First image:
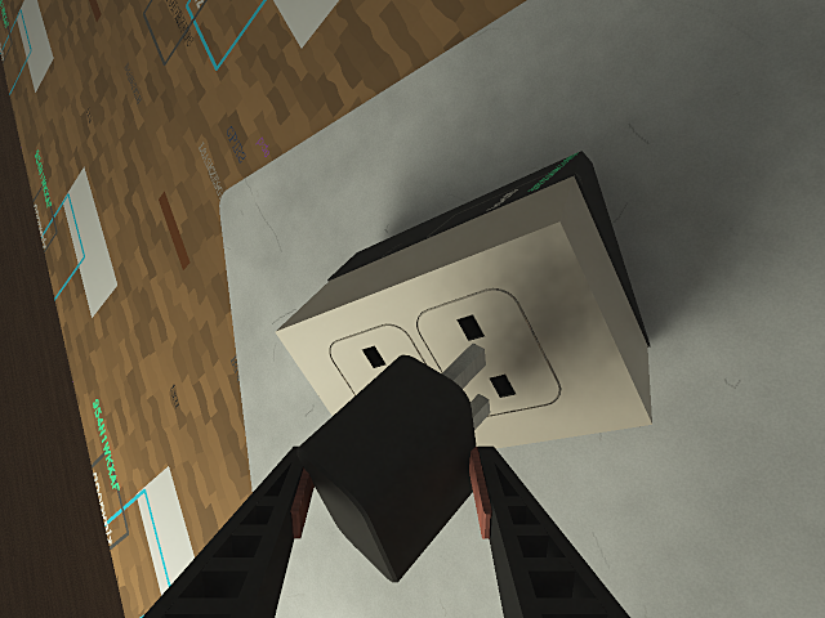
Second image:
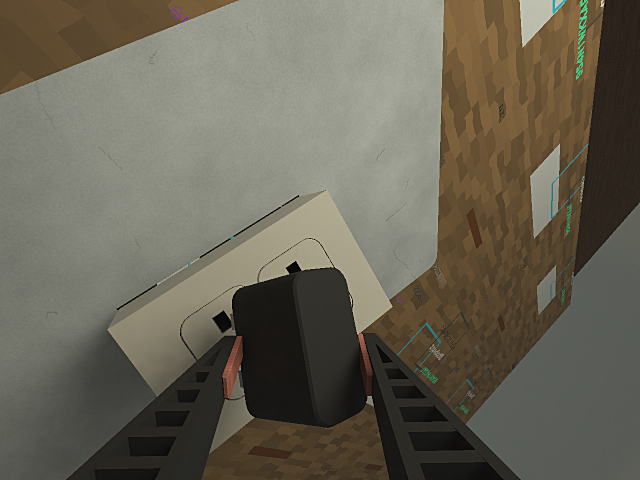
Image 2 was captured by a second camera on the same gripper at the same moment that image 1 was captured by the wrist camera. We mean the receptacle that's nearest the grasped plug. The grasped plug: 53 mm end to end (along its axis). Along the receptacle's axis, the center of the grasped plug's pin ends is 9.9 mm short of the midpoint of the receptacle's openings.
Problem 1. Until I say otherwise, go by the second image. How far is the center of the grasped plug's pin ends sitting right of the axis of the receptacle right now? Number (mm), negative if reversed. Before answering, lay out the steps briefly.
Leading end at [238, 349], receptacle at [237, 342]
Gap along the axis ≈ 9.9 mm
Pushed straight in, it lands at [234, 342]
Its miss has a component of 2.6 px left
Scale that way ≈ 2.4 px/mm
Offset = 2.6 / 2.4 = 1.1 mm
=> -1.1
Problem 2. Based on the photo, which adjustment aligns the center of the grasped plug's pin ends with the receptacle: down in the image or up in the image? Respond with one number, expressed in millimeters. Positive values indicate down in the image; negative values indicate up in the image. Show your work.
Leading end at [238, 349], receptacle at [237, 342]
Gap along the axis ≈ 9.9 mm
Pushed straight in, it lands at [234, 342]
Its miss has a component of 0.6 px up in the image
Scale that way ≈ 2.37 px/mm
Offset = 0.6 / 2.37 = 0.3 mm
=> 0.3
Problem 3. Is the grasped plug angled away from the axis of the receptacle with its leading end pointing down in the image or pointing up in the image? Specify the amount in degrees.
Down, 15°
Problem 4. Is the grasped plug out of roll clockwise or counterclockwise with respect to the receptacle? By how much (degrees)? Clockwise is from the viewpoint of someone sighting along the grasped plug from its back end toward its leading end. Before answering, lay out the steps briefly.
Across its leading end, its midline runs from [233, 313] to [244, 386]
Matched to the receptacle, that would run from [219, 320] to [257, 376]
So it's rolled about 29° clockwise
=> Clockwise, 29°
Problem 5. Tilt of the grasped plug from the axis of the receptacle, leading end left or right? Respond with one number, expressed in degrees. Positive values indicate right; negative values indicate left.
-23
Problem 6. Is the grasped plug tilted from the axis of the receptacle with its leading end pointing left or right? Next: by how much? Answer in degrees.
Left, 23°
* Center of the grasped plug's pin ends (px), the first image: [482, 378]
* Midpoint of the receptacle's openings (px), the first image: [487, 357]
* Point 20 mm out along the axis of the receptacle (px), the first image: [470, 399]
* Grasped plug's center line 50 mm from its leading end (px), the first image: [356, 512]
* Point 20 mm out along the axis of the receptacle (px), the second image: [246, 357]
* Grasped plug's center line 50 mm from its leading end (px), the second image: [326, 342]
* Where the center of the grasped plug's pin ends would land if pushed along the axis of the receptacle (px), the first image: [490, 359]
